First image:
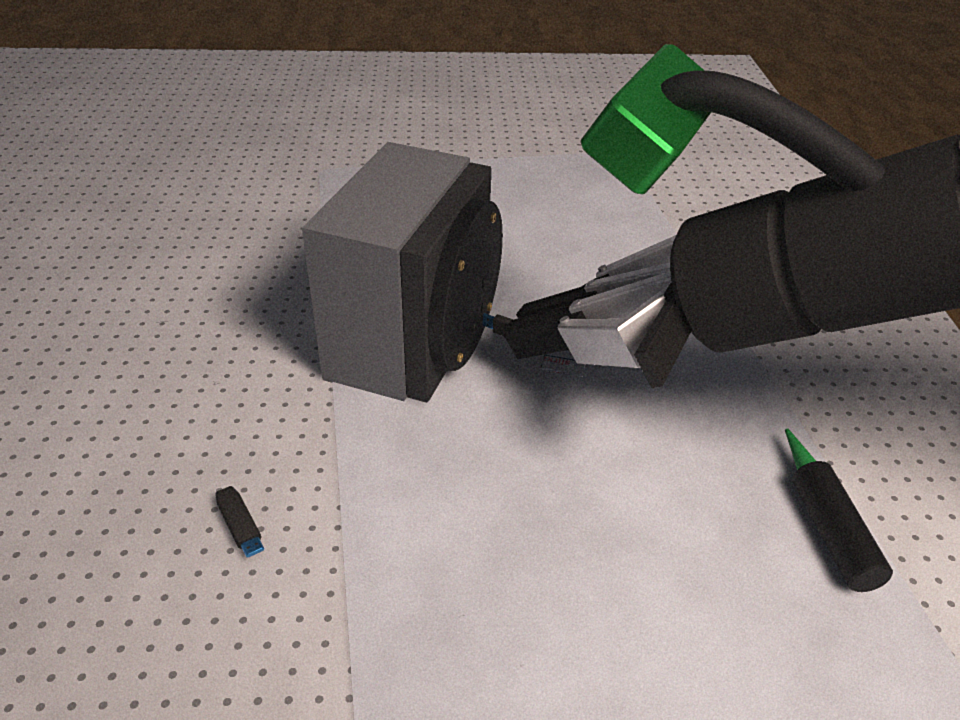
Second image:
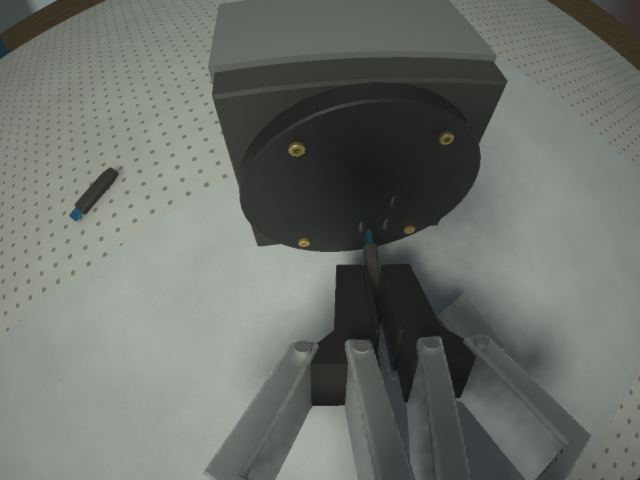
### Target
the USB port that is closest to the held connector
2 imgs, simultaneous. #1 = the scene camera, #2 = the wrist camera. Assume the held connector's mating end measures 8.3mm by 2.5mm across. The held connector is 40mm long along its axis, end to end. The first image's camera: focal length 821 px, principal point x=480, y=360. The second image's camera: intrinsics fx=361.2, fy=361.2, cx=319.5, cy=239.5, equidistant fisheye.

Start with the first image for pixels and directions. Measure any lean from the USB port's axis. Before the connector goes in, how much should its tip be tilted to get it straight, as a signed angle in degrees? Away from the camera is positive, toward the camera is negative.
-6.2°
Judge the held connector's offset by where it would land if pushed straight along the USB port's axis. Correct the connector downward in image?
Yes
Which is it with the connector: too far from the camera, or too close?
Too far from the camera, 1 mm.
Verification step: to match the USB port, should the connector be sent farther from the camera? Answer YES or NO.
NO
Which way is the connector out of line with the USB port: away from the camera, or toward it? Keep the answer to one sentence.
It is out of line away from the camera.
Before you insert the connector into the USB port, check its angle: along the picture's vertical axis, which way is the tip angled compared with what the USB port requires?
Up
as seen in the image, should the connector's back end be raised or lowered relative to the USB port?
it should be raised.
